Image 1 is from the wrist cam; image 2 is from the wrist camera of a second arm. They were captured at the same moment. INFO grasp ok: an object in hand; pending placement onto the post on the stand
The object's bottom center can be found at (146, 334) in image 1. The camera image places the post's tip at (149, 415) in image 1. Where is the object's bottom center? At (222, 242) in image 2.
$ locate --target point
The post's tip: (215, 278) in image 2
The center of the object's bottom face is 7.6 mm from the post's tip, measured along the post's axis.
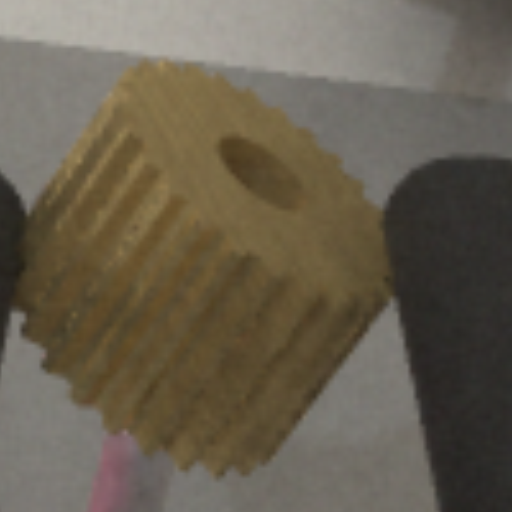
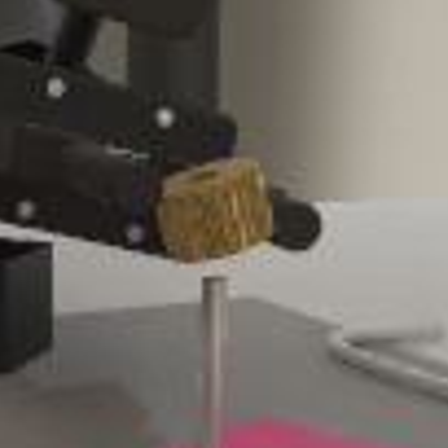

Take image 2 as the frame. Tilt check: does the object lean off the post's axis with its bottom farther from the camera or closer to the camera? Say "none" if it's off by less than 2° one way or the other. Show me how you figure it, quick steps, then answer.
If it were straight, the object would be seen about 81° from end-on
It's seen about 74° from end-on
Its top leans 81 - 74 = 7° closer to the camera, so its bottom points farther from the camera
Answer: Farther

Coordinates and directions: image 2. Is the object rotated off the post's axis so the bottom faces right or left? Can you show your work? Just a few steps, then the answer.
Bottom at (222, 242)
10 mm back along its center line: (210, 198)
If it were straight, that would be at (224, 196)
The difference has a component of 14.3 px left
At about 4.69 px/mm, that's 14.3 / 4.69 = 3.0 mm
Its top leans asin(3.0 / 10) = 17° that way, so its bottom points right
Answer: Right

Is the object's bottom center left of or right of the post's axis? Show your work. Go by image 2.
Bottom at (222, 242), post at (215, 278)
Gap along the axis ≈ 7.6 mm
Pushed straight on, it lands at (220, 276)
Its miss has a component of 5.6 px right
Scale that way ≈ 4.64 px/mm
Offset = 5.6 / 4.64 = 1.2 mm
Answer: Right

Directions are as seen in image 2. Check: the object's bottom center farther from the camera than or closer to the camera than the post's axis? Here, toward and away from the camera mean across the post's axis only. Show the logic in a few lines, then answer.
Image 2: bottom at (222, 242), post at (215, 278)
Image 1: bottom at (146, 334), post at (149, 415)
Let g be the gap along the axis, d the offset away from image 2's camera, and s the offset to the right in image 2
s ≈ 1.2 mm
In image 2 it looks 7.9 mm out along the axis: 0.98 g + 0.2 d = 7.9
In image 1 it looks 4.9 mm out along the axis: 0.8 g - 0.59 d + 0.15 s = 4.9
Solving: g = 7.6 mm, d = 2.3 mm
Answer: Farther
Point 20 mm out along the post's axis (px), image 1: (213, 174)
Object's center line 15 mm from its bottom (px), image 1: (261, 173)
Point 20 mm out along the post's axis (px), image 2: (219, 185)
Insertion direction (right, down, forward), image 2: [-0.03, 0.98, 0.19]
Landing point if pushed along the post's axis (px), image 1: (122, 425)

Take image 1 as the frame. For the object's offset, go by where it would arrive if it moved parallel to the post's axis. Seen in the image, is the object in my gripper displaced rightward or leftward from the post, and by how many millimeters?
Leftward, 1.7 mm

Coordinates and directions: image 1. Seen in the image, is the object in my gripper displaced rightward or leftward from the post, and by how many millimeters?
Leftward, 1.7 mm
